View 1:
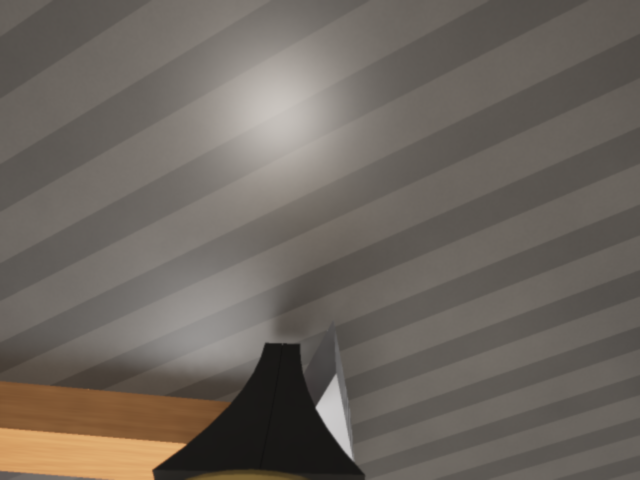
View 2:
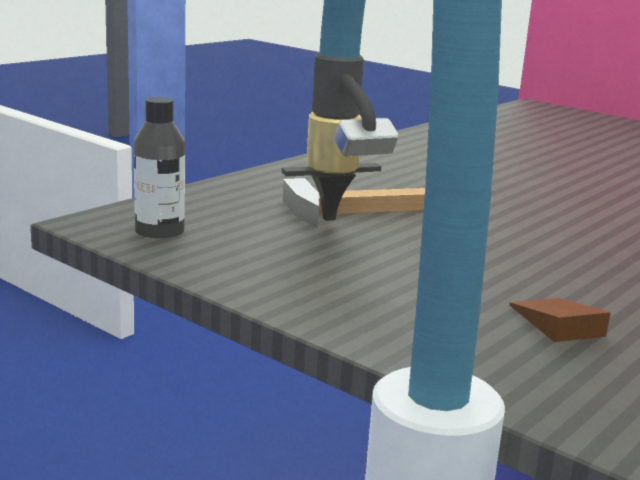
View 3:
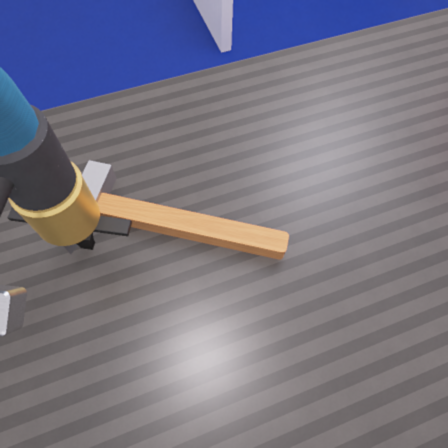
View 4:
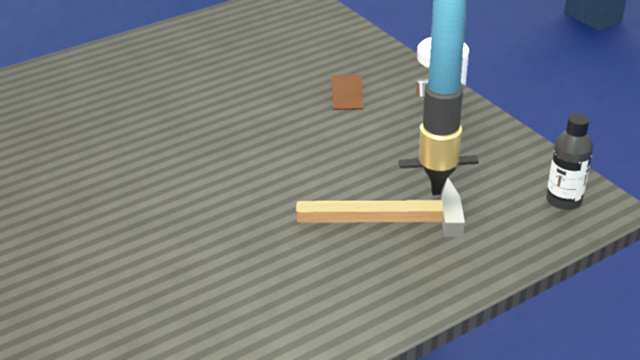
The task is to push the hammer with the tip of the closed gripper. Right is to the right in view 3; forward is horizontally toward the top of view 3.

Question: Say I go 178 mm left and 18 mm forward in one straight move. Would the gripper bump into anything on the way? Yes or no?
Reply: Yes
